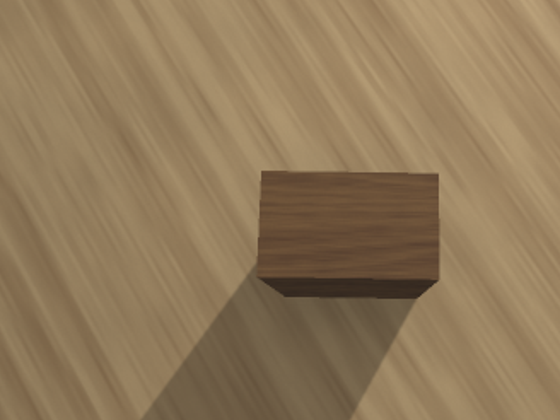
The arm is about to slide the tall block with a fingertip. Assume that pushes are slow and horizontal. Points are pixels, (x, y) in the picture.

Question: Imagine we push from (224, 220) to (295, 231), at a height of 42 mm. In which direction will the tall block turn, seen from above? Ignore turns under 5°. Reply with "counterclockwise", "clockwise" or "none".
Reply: none
